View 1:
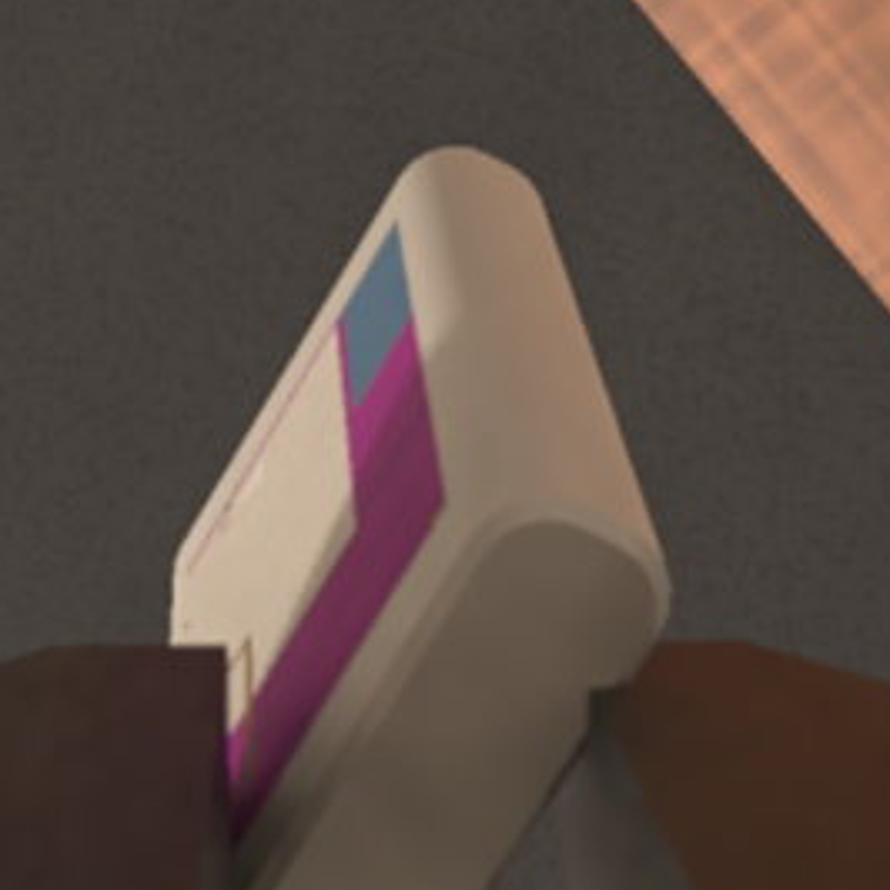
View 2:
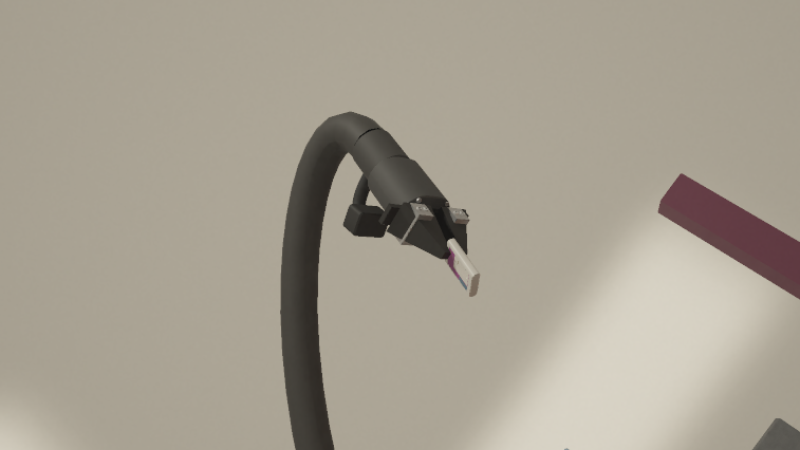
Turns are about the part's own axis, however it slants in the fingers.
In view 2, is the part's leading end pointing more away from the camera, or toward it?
toward

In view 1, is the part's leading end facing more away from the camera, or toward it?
away

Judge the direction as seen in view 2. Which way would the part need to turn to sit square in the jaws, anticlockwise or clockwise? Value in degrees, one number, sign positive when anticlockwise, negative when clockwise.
-30

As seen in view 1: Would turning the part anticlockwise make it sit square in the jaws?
yes

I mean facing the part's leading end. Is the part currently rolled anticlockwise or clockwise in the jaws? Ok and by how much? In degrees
anticlockwise, 30°
